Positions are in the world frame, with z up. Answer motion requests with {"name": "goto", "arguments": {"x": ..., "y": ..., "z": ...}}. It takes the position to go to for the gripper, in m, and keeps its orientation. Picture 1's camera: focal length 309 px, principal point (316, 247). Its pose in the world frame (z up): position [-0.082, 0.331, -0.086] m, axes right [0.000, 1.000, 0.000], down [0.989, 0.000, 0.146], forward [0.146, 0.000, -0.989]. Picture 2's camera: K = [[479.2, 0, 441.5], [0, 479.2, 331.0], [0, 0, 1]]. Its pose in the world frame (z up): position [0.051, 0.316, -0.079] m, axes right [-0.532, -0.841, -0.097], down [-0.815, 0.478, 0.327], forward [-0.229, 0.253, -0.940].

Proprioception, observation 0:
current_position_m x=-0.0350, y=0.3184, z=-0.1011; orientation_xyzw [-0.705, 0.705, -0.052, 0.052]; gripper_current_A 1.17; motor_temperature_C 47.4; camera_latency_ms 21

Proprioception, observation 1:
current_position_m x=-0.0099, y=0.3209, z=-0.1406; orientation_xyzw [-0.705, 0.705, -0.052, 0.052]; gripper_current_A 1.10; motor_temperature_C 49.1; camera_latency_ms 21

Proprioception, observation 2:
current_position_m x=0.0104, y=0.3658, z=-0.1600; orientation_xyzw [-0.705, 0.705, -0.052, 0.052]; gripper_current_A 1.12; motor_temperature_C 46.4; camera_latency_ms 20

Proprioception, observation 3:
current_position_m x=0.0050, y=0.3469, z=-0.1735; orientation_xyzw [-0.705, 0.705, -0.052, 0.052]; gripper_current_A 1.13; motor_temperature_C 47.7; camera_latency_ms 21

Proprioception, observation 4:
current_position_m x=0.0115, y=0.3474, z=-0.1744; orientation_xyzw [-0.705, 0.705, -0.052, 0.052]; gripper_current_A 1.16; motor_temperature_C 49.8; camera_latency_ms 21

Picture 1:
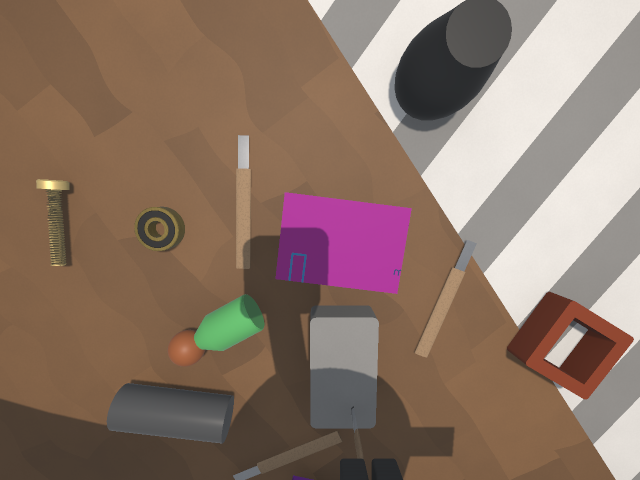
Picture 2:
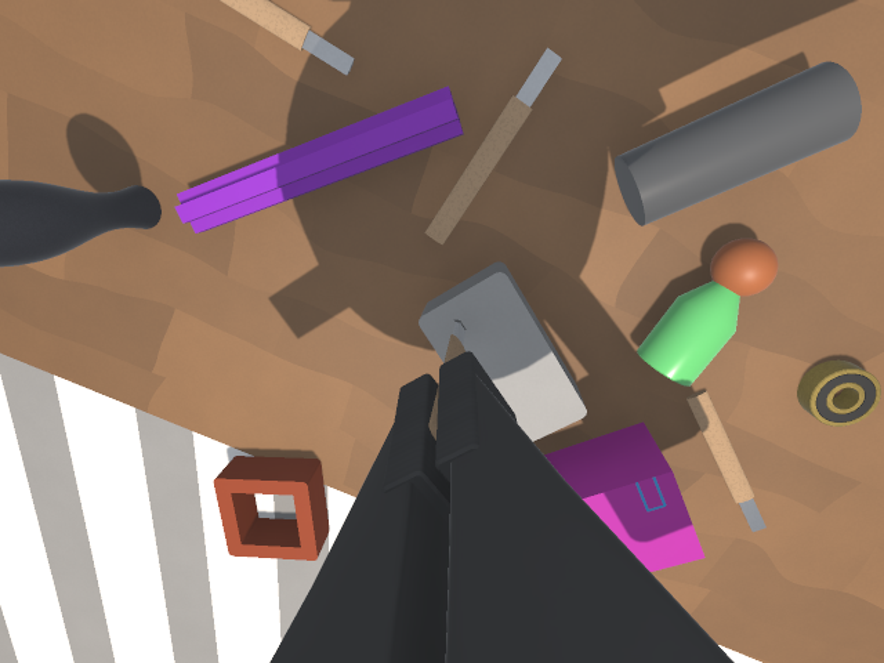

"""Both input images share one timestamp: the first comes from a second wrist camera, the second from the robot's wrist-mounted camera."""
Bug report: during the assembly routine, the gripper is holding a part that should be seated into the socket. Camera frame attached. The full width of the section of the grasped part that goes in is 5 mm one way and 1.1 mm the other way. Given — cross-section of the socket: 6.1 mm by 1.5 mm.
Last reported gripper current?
1.16 A
